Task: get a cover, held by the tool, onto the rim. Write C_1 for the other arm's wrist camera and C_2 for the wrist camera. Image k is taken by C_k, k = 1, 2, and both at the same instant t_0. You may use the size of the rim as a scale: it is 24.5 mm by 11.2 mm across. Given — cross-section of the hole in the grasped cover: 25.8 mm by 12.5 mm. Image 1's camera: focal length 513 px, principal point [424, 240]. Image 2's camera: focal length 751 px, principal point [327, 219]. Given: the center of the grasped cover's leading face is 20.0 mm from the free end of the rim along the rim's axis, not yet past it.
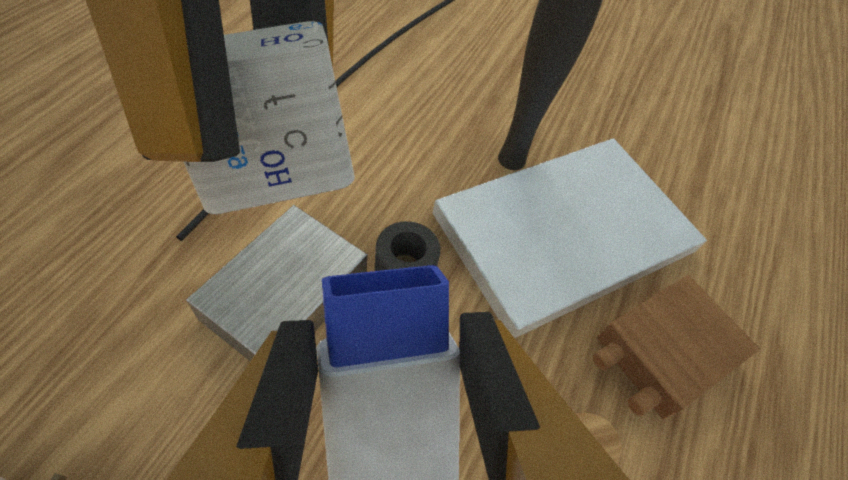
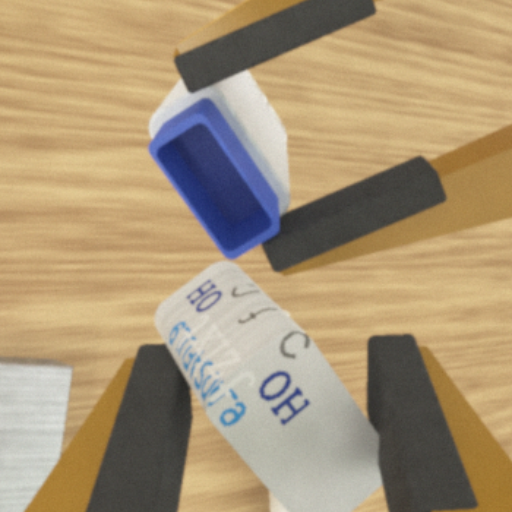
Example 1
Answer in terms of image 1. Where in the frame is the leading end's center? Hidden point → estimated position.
[280, 181]

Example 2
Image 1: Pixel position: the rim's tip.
[384, 280]

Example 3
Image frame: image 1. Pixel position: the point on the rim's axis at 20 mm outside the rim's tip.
[380, 182]

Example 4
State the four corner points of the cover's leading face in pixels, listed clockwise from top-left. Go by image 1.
[209, 177], [347, 150], [357, 186], [203, 218]

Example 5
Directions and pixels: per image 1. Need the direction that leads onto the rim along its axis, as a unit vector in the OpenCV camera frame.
[0.01, 0.95, 0.32]

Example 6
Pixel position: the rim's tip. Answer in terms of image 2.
[215, 189]

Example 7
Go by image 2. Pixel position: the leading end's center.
[238, 348]

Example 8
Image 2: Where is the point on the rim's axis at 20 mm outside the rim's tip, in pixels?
[205, 230]

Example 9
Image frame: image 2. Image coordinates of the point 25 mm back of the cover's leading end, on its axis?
[303, 433]

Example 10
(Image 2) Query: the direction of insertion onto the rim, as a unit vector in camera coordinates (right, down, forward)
[-0.07, -0.33, 0.94]

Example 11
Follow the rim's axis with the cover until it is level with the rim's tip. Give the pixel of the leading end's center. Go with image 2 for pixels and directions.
[242, 293]

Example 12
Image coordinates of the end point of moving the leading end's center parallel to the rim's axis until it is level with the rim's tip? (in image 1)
[290, 277]

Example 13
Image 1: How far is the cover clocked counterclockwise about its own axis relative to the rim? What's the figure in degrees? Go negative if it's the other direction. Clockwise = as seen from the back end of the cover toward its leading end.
-1

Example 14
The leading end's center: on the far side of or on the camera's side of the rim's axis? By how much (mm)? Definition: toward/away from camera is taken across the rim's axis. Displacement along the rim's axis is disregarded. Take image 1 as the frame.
Far side, 5.7 mm

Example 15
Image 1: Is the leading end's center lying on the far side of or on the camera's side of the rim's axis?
Far side

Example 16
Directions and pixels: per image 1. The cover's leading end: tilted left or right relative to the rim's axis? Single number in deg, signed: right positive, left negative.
+8

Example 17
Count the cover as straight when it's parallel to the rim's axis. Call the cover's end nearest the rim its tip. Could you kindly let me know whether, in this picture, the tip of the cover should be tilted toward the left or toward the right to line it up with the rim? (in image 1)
The tip should be tilted toward the left.

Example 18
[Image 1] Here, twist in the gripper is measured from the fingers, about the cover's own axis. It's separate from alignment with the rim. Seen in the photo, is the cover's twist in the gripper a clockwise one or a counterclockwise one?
It's a counterclockwise twist.

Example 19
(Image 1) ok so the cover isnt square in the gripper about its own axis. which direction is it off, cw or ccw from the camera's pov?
ccw

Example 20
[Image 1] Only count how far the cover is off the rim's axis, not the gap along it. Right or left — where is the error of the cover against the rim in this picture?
Left

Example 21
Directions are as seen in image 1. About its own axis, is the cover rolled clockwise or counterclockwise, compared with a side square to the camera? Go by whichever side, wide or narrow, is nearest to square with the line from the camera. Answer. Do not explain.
Clockwise

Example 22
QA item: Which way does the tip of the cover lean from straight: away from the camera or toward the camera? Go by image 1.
The tip leans 20° away from the camera.

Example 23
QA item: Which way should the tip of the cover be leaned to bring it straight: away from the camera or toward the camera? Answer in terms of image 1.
The tip should be leaned 20° toward the camera.

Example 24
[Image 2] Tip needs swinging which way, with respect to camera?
Toward the camera.

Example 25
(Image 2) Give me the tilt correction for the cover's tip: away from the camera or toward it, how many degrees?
Toward the camera, 6°
